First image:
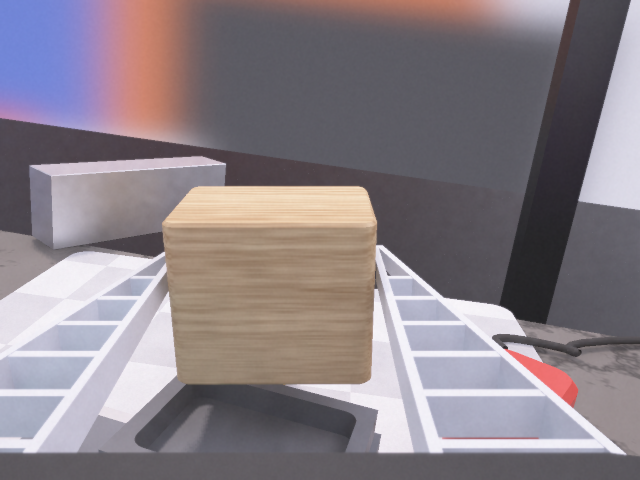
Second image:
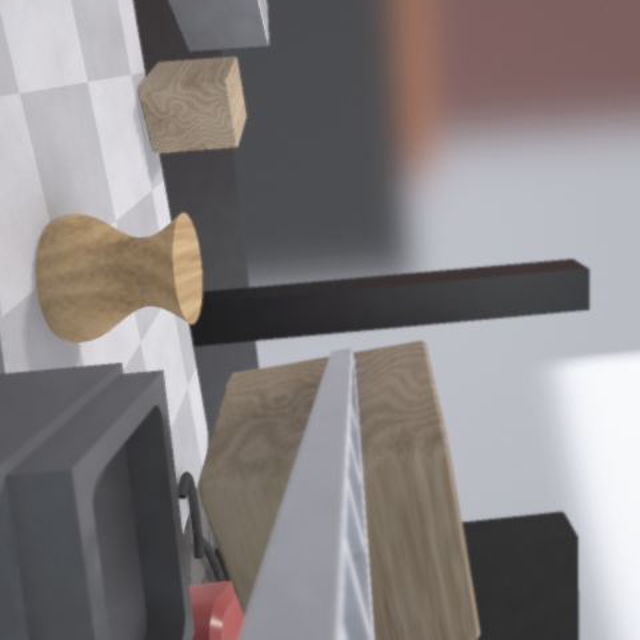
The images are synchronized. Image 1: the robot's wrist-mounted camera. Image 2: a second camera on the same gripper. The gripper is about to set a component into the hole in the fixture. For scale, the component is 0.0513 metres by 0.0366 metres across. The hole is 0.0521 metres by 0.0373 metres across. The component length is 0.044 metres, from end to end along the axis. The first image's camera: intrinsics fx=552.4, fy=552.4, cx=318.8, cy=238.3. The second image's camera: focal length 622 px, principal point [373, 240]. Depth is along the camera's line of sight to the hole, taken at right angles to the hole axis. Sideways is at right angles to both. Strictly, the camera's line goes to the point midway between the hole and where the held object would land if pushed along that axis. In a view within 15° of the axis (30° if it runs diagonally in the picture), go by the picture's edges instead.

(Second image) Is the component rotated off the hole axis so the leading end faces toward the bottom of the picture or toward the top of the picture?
down

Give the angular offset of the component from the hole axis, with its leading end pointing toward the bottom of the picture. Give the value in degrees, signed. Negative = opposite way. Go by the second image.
3.1

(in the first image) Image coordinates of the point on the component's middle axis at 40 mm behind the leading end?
[274, 217]

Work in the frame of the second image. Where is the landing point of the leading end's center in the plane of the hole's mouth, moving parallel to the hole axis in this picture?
[170, 523]

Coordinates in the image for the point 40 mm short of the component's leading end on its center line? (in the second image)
[432, 484]

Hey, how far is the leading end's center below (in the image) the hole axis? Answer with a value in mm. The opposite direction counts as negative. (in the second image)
-8

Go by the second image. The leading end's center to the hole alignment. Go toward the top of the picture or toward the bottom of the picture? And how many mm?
down, 8 mm

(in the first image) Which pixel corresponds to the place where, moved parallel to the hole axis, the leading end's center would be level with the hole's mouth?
[273, 397]

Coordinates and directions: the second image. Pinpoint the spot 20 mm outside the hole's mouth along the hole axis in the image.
[254, 557]

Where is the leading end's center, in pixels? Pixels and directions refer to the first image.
[278, 349]

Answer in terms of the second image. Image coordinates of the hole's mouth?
[147, 568]

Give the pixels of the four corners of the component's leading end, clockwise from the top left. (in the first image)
[204, 320], [359, 320], [369, 384], [178, 384]

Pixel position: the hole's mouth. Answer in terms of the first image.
[252, 427]

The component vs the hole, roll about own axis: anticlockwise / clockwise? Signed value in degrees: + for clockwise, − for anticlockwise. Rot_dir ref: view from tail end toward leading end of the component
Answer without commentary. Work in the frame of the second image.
-16.1

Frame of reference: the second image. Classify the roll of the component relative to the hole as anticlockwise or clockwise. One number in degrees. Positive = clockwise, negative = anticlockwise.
-16.1

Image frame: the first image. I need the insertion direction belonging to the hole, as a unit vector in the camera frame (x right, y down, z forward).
[-0.11, 0.95, 0.30]

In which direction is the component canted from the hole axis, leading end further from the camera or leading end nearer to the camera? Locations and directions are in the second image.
further

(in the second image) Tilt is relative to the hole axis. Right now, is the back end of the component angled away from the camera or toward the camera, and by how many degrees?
Toward the camera, 6.1 degrees

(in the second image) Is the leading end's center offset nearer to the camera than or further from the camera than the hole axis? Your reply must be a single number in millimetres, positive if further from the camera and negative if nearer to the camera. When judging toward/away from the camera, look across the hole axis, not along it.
14

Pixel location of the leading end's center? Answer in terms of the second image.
[247, 515]
